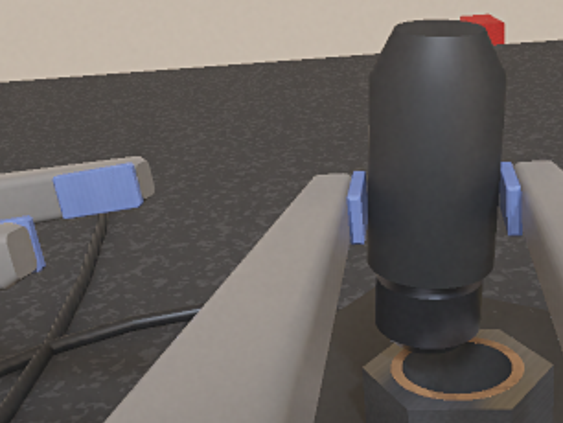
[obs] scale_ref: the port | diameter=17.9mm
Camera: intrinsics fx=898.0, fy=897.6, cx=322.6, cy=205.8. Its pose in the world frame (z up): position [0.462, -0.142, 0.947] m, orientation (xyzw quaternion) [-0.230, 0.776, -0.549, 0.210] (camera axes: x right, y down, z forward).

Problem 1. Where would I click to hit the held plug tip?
(426, 335)
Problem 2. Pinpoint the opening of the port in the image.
(456, 366)
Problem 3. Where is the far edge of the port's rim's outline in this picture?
(454, 341)
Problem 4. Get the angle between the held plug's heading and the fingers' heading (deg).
85°
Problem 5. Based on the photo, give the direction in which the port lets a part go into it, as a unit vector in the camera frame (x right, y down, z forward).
[0.07, 0.95, 0.31]
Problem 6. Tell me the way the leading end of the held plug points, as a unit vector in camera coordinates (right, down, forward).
[0.01, 0.93, 0.38]
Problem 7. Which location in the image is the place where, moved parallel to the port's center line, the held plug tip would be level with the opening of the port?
(427, 351)
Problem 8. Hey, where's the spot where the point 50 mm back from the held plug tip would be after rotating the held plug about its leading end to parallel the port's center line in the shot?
(414, 34)
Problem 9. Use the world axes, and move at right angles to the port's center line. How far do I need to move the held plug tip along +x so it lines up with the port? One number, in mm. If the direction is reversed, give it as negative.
-7
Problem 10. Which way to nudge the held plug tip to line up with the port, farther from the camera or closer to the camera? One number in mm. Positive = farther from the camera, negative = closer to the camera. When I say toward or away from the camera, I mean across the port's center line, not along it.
-5
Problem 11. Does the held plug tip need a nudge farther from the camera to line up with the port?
No
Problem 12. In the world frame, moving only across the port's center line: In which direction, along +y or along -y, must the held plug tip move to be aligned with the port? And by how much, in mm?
+y, 2 mm
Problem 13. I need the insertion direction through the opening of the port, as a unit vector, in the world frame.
[0.00, 0.00, -1.00]
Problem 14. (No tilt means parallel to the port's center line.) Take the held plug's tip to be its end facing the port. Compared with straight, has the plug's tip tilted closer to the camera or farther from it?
Farther from the camera.
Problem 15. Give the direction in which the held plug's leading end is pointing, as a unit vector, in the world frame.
[0.10, -0.02, -1.00]
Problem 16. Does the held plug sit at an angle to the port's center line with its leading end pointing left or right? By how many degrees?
Left, 4°
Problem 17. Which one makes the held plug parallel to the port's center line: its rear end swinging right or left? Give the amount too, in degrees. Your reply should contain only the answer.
Left, 4°
